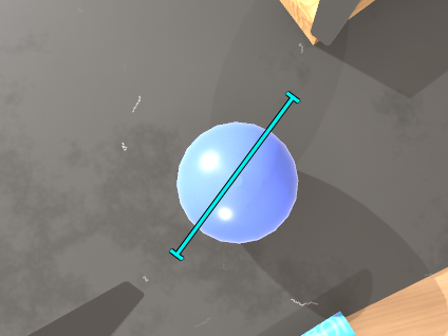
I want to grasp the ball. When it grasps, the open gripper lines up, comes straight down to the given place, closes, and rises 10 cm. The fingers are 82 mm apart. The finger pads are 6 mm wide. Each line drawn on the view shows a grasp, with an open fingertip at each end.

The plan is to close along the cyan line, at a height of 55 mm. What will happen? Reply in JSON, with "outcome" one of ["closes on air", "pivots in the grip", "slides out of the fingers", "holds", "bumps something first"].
{"outcome": "slides out of the fingers"}
